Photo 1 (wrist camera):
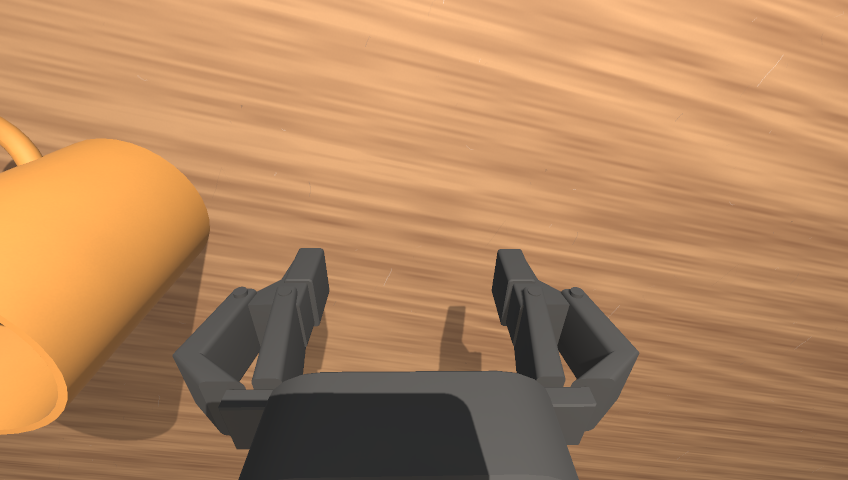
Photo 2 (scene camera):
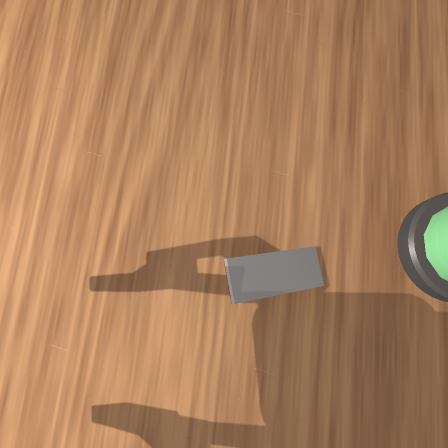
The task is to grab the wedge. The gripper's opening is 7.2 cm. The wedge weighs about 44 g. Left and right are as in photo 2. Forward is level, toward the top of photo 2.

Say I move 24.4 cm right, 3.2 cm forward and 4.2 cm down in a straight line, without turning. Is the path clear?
Yes.
